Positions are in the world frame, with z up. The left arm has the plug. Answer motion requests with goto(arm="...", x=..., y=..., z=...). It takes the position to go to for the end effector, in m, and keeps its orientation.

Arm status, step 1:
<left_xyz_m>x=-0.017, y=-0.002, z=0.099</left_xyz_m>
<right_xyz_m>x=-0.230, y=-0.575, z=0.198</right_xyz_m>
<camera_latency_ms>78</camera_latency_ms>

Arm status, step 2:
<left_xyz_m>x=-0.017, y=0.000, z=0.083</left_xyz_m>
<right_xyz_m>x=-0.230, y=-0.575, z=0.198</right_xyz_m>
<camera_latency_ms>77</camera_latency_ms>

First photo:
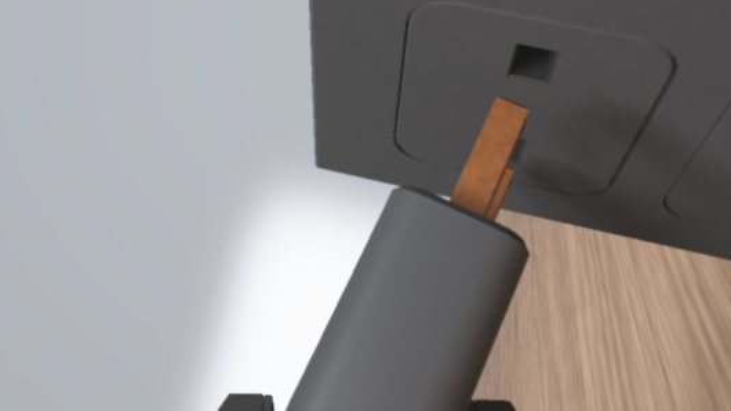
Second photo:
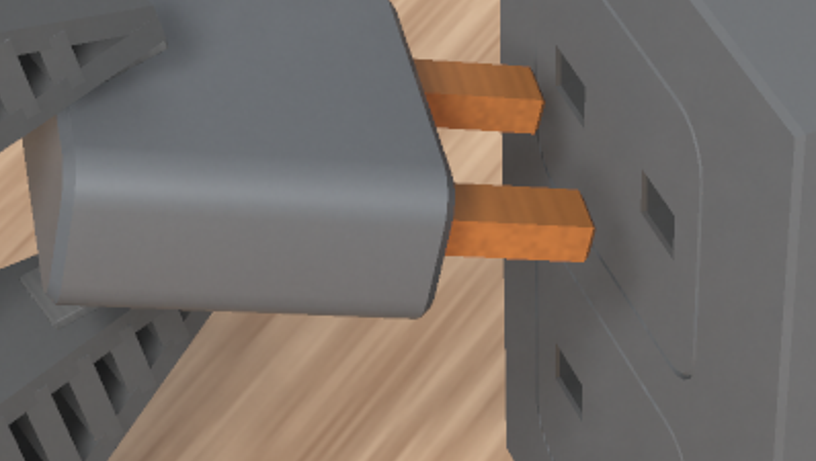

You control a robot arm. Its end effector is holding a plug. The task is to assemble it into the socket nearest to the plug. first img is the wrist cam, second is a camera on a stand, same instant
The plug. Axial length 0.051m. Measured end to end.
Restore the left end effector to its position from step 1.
goto(arm="left", x=-0.017, y=-0.002, z=0.099)
